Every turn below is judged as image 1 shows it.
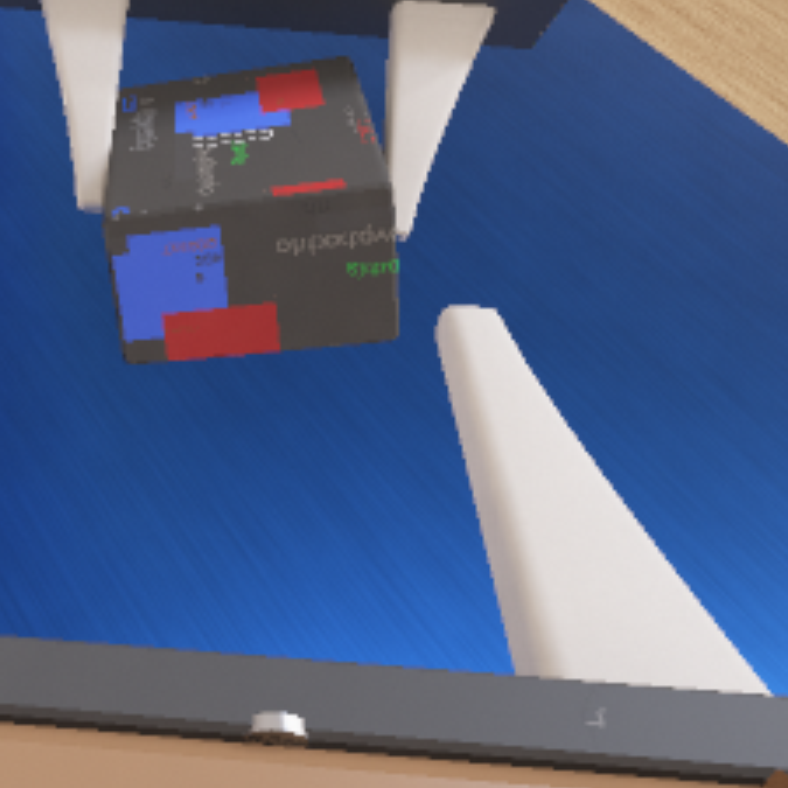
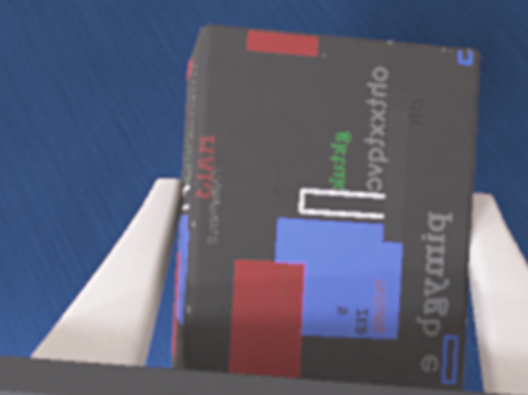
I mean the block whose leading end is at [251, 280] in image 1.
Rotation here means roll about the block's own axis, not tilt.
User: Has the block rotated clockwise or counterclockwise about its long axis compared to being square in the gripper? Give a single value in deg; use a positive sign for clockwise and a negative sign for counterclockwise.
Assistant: -14.1
